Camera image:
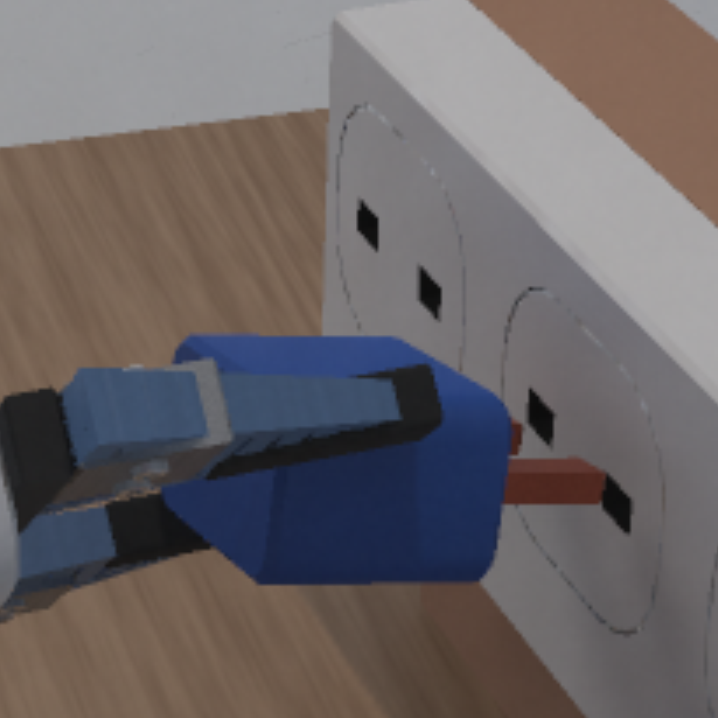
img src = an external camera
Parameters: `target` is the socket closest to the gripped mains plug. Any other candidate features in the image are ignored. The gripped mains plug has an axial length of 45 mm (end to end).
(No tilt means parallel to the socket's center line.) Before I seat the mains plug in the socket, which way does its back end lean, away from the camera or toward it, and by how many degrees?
Toward the camera, by 5 degrees.

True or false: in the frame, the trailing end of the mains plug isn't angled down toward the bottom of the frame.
True

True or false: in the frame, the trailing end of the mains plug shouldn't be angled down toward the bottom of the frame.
False

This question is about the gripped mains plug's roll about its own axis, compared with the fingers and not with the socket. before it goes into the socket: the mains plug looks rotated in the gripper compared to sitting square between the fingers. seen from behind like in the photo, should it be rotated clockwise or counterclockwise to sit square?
counterclockwise

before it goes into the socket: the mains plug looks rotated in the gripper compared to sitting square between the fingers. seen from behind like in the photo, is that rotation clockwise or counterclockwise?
clockwise

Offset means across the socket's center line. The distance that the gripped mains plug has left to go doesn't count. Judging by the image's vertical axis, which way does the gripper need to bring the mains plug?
Down

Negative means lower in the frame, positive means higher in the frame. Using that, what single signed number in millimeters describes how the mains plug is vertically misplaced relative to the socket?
+1.1 mm

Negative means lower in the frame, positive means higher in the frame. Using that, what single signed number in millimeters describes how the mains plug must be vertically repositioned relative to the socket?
-1.1 mm

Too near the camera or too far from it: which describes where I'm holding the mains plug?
Too near the camera.

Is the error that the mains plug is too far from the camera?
No

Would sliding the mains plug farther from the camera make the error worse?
No

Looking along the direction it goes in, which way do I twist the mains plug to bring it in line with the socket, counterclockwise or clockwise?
Twist it 13° clockwise.
